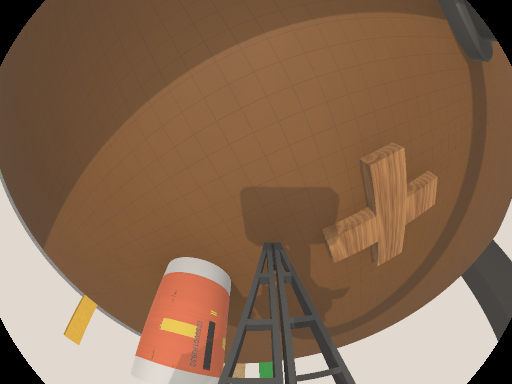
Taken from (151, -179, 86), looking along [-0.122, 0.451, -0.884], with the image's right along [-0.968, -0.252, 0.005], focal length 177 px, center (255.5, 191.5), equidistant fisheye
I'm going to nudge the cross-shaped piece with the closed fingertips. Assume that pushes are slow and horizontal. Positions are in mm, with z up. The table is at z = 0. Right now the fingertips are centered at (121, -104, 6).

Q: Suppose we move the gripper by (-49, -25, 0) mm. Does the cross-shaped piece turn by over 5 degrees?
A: No

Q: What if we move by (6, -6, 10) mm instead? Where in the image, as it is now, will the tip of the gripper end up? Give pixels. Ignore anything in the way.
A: (267, 249)
